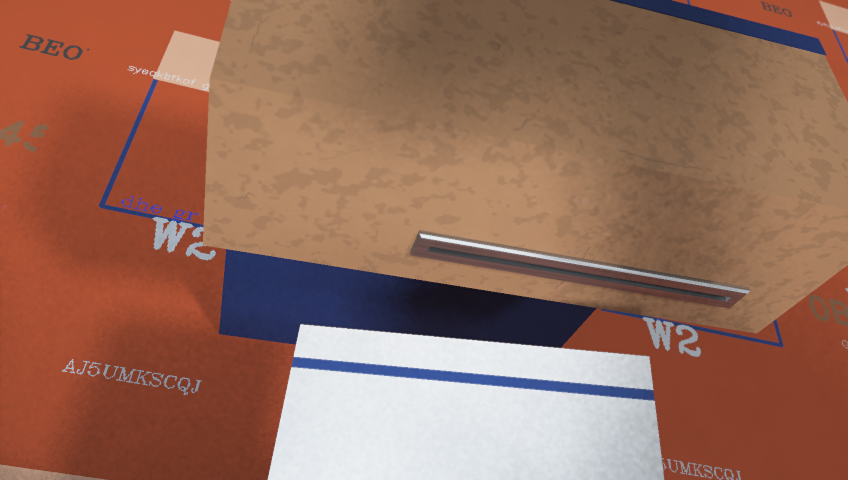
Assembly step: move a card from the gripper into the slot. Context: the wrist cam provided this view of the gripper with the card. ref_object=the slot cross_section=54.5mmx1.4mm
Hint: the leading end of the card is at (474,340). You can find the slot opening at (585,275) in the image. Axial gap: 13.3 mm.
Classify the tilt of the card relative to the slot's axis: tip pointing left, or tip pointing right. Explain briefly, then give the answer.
Tip at (474,340)
20 mm back along its center line: (468,468)
If it were straight, that would be at (478,469)
The difference has a component of 9.3 px left
At about 7.21 px/mm, that's 9.3 / 7.21 = 1.3 mm
Its rear end leans asin(1.3 / 20) = 4° that way, so its tip points right
=> Right

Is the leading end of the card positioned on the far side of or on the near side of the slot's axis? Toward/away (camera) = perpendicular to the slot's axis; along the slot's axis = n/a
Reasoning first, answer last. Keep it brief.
Tip at (474,340), slot at (585,275)
Gap along the axis ≈ 13.3 mm
Pushed straight in, it lands at (471,269)
Its miss has a component of 14.8 px to the near side
Scale that way ≈ 3.32 px/mm
Offset = 14.8 / 3.32 = 4.5 mm
=> Near side

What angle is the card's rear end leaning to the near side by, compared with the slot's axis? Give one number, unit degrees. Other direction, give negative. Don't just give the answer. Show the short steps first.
If it were straight, the card would be seen about 62° from end-on
It's seen about 61° from end-on
Its rear end leans 62 - 61 = 1° to the near side, so its tip points to the far side
=> 1

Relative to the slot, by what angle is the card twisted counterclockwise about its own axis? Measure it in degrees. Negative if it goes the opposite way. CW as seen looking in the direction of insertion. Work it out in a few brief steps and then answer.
Across its tip, its midline runs from (309,325) to (639,355)
Matched to the slot, that would run from (310,307) to (625,372)
So it's rolled about 13° counterclockwise
=> 13

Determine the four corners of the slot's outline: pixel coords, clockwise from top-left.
(435,247), (726,296), (721,300), (433,252)

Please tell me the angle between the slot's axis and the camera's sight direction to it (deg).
57 deg

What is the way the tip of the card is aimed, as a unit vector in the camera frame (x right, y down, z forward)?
[0.08, -0.80, 0.60]

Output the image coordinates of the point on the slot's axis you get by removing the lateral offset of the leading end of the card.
(596,346)
